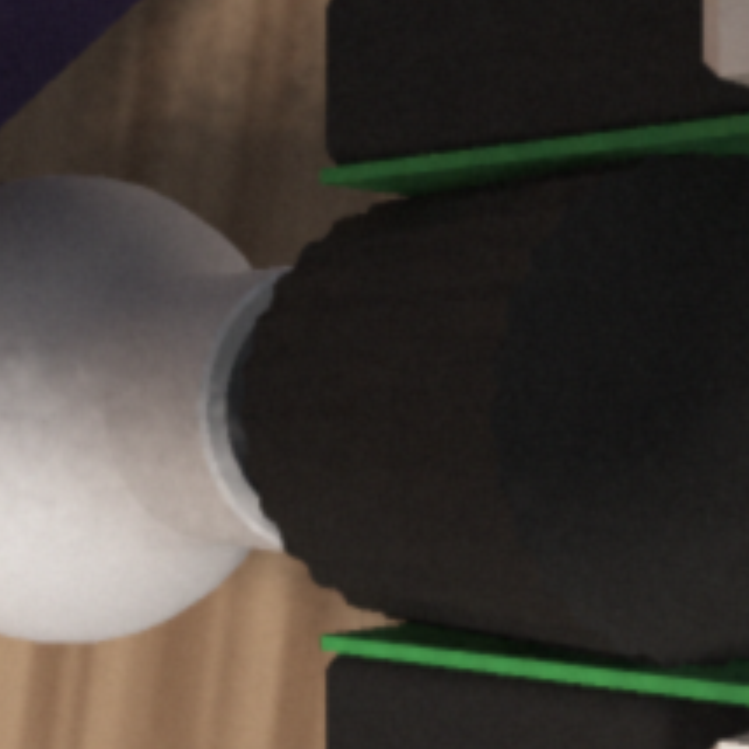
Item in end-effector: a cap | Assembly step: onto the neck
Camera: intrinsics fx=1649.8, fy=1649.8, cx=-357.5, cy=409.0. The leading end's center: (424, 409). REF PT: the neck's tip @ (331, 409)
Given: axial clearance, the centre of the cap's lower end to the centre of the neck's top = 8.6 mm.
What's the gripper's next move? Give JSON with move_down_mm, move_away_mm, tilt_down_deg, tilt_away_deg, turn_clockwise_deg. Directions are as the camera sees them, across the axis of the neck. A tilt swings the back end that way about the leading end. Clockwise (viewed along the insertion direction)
{"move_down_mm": 0.0, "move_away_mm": -0.1, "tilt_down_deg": 0, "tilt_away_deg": 0, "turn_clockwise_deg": 0}

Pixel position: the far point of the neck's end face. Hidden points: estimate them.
(455, 409)

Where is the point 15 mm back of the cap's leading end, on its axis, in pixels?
(625, 409)

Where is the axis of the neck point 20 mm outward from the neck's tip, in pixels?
(568, 409)

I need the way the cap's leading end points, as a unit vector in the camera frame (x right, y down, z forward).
[-0.26, 0.00, 0.97]

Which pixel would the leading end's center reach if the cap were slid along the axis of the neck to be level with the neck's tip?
(333, 409)

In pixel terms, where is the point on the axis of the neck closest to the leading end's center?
(422, 409)

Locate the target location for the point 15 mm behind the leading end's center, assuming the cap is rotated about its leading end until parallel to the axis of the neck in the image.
(624, 409)
